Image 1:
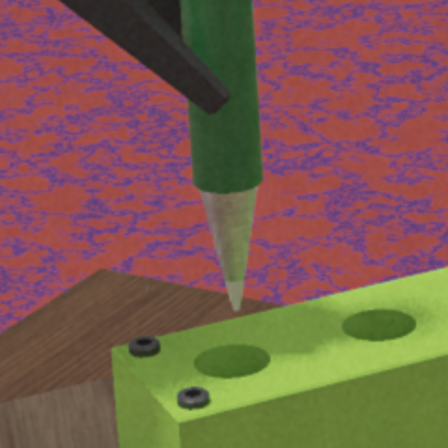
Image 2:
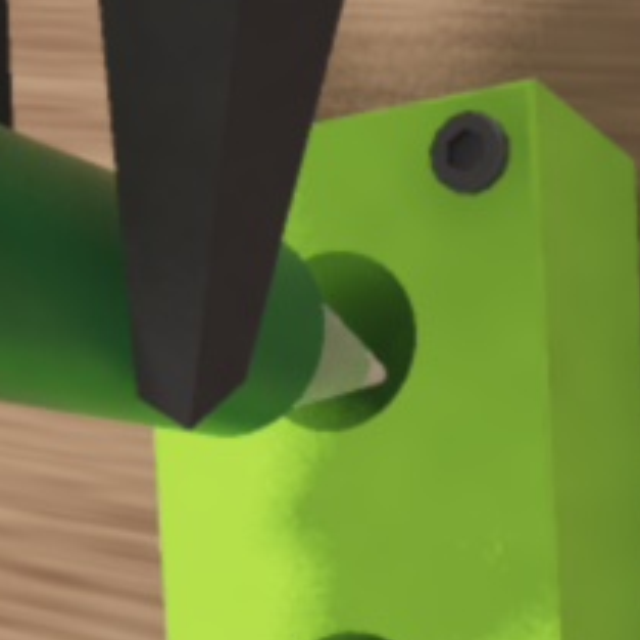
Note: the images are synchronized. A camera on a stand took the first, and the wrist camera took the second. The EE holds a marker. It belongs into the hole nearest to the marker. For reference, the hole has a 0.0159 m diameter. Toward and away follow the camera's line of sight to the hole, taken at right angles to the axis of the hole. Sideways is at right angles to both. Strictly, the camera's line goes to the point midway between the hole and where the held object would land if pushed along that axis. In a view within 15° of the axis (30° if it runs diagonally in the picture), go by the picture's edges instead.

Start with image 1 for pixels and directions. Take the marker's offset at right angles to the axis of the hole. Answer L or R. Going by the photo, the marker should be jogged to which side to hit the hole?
L
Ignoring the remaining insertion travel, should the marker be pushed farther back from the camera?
No.
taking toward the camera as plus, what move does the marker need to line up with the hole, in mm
+8.2 mm
